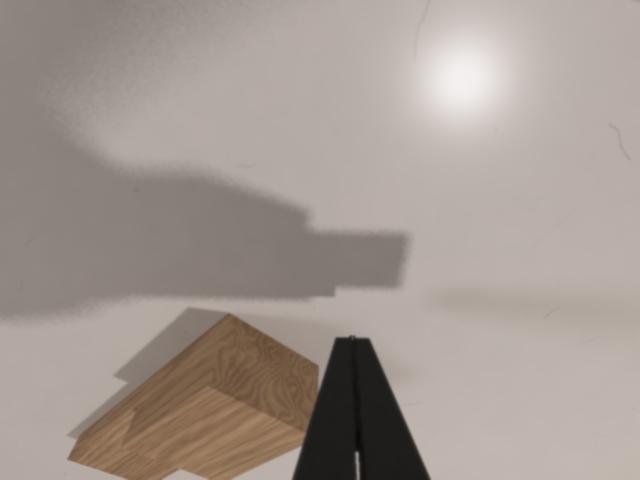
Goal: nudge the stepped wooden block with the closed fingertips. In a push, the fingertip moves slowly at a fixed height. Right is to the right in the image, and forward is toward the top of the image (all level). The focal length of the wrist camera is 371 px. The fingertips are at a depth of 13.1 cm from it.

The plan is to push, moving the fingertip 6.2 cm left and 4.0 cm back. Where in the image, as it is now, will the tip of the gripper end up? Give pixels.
(198, 402)

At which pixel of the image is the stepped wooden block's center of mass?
(194, 417)

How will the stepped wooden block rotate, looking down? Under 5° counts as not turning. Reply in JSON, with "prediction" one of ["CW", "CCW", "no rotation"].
{"prediction": "CCW"}
